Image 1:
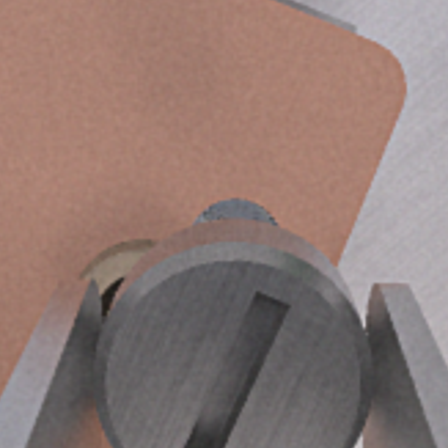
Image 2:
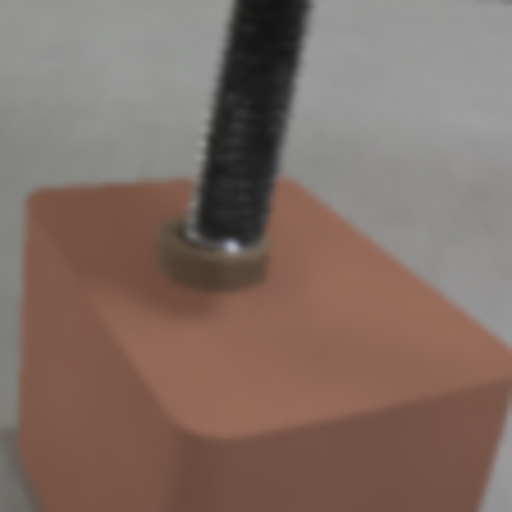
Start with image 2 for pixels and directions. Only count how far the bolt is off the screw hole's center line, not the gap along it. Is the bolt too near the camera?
Yes
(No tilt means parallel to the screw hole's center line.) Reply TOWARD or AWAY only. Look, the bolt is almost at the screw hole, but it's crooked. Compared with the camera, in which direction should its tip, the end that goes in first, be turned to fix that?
AWAY
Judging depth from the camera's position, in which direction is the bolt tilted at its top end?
Away from the camera's position
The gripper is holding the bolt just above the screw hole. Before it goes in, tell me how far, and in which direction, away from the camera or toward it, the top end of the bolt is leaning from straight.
4.1 degrees, away from the camera
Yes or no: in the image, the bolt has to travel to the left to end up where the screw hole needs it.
Yes
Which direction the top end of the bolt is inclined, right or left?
It is inclined to the right.
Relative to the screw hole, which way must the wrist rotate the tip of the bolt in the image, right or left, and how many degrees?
Right, 4.9 degrees
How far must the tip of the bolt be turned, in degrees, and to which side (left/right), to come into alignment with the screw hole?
4.9 degrees, right
